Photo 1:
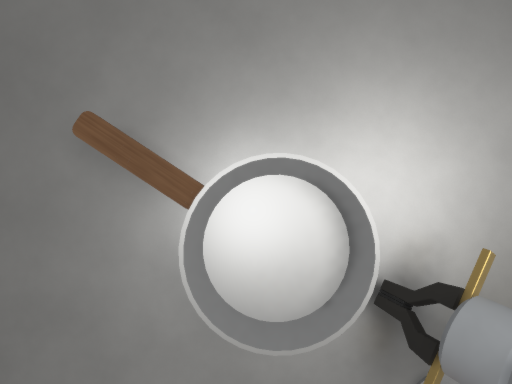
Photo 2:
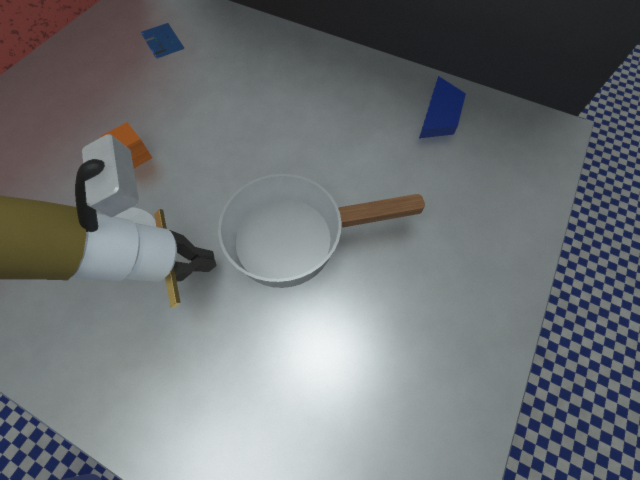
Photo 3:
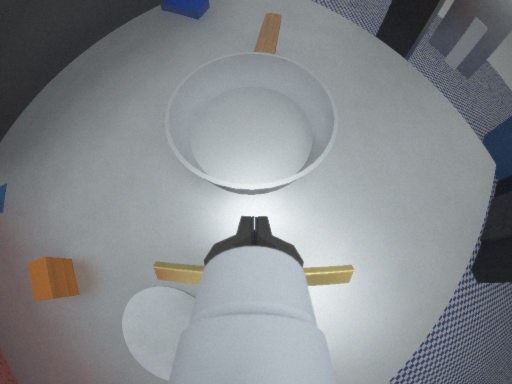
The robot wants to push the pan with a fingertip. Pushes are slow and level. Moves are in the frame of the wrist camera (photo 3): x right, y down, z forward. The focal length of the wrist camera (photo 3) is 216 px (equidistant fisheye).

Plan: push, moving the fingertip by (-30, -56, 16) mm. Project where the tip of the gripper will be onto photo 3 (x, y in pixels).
(220, 159)

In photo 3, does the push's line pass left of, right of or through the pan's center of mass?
Left of it

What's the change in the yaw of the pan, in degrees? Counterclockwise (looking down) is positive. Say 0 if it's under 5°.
-16

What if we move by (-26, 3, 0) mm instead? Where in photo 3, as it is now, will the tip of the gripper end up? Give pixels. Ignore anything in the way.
(222, 228)
